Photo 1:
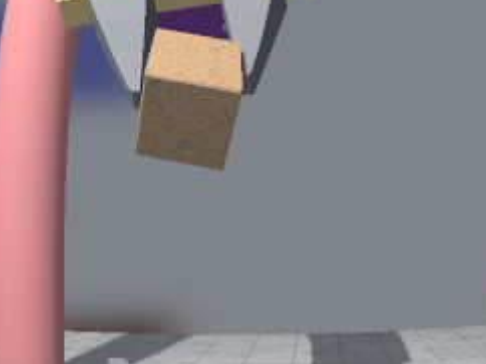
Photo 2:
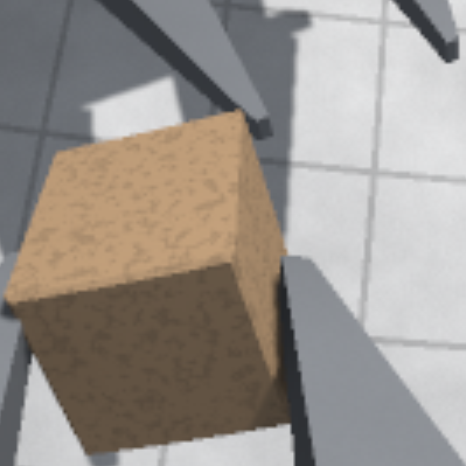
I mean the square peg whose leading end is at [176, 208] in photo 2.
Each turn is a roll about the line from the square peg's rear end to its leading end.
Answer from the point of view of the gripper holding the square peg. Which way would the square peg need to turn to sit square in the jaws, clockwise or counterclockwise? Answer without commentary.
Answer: clockwise
